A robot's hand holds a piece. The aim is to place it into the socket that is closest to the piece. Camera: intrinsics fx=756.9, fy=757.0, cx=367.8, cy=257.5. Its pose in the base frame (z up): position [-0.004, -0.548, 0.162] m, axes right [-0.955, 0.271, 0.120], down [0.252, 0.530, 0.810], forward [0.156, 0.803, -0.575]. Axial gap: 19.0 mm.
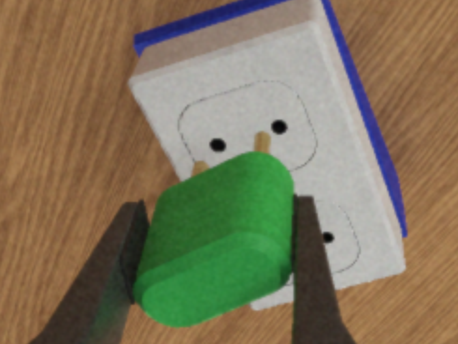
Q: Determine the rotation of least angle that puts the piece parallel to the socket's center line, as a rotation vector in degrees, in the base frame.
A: [2, 1, 0]
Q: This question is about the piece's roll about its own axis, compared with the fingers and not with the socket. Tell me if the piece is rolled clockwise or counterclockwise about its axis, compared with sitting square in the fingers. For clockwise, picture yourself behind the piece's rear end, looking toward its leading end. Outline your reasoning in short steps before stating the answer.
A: Across its leading end, its midline runs from (194, 169) to (269, 134)
Square in the fingers, that would run from (187, 153) to (275, 150)
So it's rolled about 26° counterclockwise
Answer: counterclockwise
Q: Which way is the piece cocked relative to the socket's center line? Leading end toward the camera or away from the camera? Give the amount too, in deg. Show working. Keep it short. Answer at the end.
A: If it were straight, the piece would be seen about 31° from end-on
It's seen about 33° from end-on
Its rear end leans 33 - 31 = 2° away from the camera, so its leading end points toward the camera
Answer: toward, 2°
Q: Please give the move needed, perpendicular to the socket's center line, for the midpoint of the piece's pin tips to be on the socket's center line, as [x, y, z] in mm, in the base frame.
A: [-0.3, 5.9, 1.8]
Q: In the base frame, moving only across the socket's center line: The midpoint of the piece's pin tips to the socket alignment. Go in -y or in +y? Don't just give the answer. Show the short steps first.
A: Move right ≈ 3.6 mm, along [-0.84, 0.51, 0.16]
Move away from the camera ≈ 5.1 mm, along [0.54, 0.81, 0.25]
y: 3.6 × 0.51 + 5.1 × 0.81 = 6.0 mm
Answer: +y
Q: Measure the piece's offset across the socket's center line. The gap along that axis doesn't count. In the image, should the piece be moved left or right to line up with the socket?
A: Right
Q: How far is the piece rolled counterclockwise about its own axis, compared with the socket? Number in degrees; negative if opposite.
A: 9
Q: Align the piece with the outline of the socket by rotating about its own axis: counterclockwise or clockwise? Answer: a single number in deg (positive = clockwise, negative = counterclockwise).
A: 9
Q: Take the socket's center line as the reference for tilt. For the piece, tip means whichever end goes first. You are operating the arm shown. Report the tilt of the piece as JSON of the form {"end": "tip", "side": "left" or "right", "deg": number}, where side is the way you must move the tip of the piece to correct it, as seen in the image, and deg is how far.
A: {"end": "tip", "side": "right", "deg": 2}
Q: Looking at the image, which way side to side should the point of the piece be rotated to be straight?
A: Right
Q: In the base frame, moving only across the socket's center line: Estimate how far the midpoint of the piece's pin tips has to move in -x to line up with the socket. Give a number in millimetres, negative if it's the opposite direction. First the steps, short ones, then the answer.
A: Move right ≈ 3.6 mm, along [-0.84, 0.51, 0.16]
Move away from the camera ≈ 5.1 mm, along [0.54, 0.81, 0.25]
x: 3.6 × -0.84 + 5.1 × 0.54 = -0.3 mm
Answer: 0.3
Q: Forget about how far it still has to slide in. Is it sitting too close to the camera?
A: Yes
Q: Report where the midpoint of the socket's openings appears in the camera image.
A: (248, 136)
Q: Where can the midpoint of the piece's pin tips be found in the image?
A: (231, 152)
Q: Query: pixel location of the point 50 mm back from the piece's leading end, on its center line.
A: (212, 278)
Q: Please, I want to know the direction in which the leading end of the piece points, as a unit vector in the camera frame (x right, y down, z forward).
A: [-0.06, -0.64, 0.76]
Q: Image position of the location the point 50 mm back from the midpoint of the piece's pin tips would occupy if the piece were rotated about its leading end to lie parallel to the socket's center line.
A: (206, 272)
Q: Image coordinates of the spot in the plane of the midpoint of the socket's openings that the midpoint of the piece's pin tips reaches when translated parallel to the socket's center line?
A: (238, 118)
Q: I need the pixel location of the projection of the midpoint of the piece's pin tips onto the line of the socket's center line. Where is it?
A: (242, 171)
